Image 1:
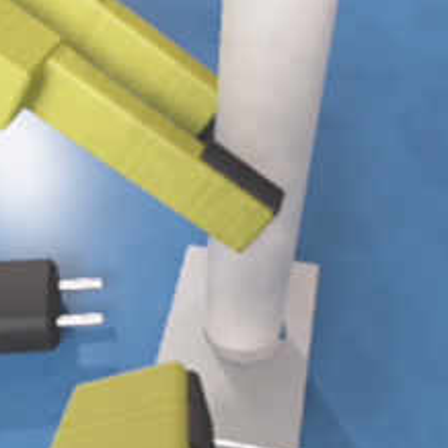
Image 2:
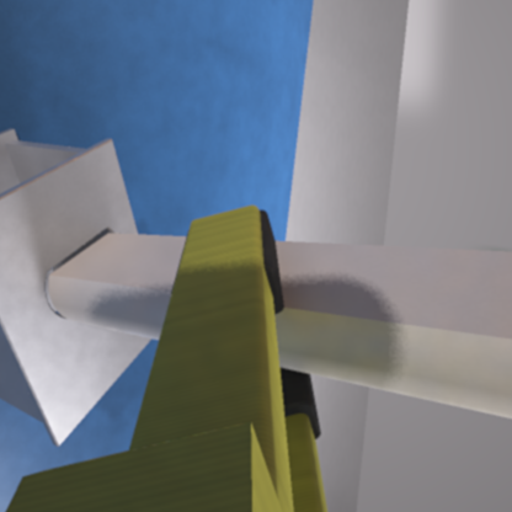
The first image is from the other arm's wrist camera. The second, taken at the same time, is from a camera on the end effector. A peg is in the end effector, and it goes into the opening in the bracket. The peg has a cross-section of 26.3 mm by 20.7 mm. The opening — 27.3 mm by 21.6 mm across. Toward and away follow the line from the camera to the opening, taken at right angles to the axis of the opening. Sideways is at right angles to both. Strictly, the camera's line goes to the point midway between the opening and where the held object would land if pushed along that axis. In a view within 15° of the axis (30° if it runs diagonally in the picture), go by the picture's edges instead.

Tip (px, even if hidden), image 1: (242, 325)
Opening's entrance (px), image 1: (244, 328)
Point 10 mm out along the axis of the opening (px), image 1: (247, 310)
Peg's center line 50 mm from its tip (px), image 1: (256, 199)
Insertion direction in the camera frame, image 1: [-0.03, 0.59, 0.80]
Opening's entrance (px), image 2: (87, 270)
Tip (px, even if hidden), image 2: (87, 273)
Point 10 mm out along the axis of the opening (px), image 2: (111, 278)
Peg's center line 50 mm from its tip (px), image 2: (222, 290)
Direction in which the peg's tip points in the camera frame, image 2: [-0.85, 0.07, 0.52]
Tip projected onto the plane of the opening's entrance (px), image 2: (84, 272)
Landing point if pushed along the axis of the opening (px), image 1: (241, 327)
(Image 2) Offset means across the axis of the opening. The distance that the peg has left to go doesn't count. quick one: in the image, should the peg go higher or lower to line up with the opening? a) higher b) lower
a
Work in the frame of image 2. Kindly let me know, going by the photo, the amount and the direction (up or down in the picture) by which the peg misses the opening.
Down, 0.8 mm
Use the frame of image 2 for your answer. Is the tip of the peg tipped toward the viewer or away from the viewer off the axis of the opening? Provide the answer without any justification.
Away
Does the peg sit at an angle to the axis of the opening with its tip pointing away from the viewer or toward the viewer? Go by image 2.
Away
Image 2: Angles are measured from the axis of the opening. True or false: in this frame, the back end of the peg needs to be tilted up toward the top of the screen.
False
